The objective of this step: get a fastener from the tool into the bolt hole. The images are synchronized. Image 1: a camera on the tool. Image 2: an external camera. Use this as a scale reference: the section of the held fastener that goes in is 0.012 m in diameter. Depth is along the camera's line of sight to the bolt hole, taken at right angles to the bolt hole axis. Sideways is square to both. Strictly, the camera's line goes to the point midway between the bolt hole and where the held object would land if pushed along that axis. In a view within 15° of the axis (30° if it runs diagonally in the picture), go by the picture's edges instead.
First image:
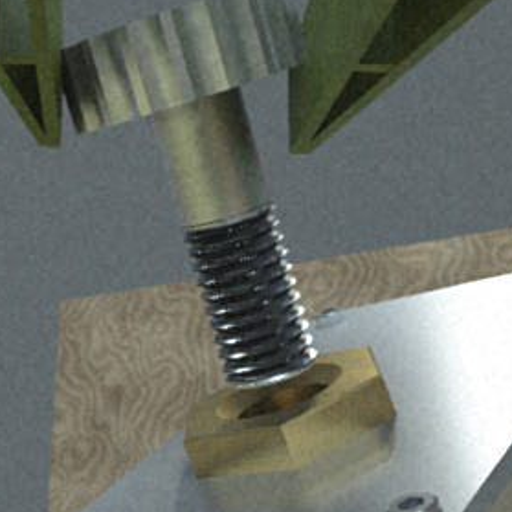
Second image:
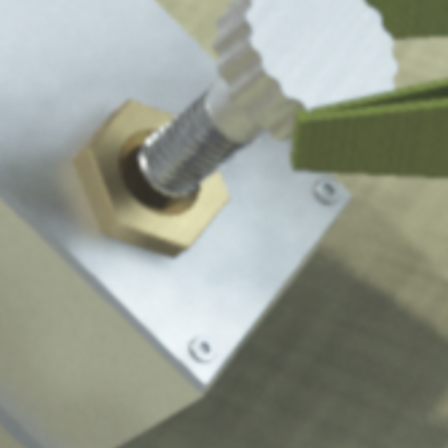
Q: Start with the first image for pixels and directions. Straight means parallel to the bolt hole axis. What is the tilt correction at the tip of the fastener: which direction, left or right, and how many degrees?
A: Right, 4.5°
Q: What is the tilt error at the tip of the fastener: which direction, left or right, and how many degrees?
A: Left, 4.5°
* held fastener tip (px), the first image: (271, 372)
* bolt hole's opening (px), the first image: (278, 390)
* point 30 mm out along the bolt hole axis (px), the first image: (193, 167)
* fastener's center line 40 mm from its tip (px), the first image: (180, 60)
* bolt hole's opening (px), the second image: (160, 172)
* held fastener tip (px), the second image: (167, 166)
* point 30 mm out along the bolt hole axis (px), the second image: (255, 103)
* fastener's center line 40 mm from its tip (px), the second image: (303, 57)
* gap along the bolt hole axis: 2.5 mm
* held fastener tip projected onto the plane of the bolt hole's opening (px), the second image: (160, 172)
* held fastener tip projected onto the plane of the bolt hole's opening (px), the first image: (278, 390)
